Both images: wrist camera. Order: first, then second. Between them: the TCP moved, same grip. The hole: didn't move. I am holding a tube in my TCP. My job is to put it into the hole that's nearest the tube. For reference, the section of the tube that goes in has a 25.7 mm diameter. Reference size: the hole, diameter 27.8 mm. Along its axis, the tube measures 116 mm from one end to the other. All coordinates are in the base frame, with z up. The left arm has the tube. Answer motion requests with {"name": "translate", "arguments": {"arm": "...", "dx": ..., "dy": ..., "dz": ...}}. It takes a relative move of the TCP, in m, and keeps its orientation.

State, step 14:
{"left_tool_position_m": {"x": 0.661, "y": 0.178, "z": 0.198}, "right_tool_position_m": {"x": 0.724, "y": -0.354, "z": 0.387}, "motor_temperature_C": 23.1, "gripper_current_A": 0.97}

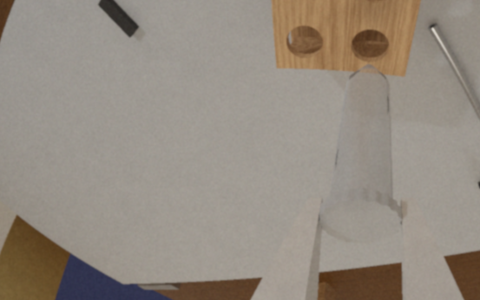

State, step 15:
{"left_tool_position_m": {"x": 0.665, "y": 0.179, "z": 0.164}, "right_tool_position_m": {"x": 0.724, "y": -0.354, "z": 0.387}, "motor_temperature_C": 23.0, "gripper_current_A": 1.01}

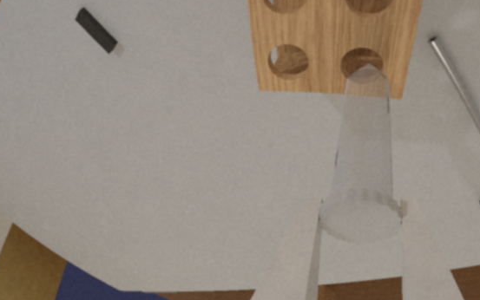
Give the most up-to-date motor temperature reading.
23.0 C

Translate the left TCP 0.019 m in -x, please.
{"name": "translate", "arguments": {"arm": "left", "dx": -0.019, "dy": 0.000, "dz": 0.000}}

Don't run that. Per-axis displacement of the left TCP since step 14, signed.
{"x": 0.004, "y": 0.001, "z": -0.034}
